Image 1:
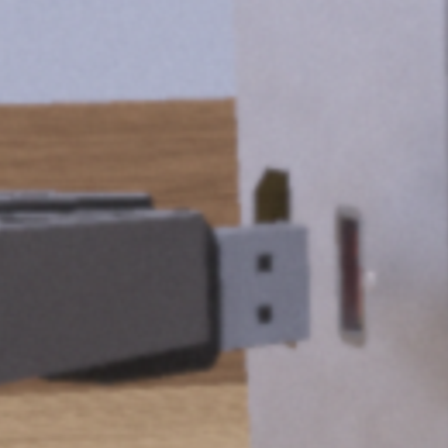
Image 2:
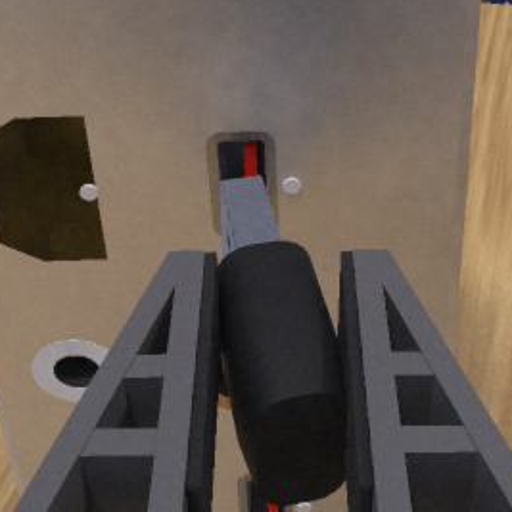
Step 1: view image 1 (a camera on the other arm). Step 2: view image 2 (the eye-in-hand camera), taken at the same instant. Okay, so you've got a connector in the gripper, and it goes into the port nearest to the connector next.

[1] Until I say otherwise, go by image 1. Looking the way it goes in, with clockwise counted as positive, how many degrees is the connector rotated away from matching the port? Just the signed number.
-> +2
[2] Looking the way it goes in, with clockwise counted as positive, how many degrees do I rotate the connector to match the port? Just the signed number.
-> -2
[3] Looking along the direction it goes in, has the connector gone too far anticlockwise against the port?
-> No
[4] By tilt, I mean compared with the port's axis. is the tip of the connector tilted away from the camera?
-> yes
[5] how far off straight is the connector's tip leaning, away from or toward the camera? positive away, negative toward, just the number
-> +11°
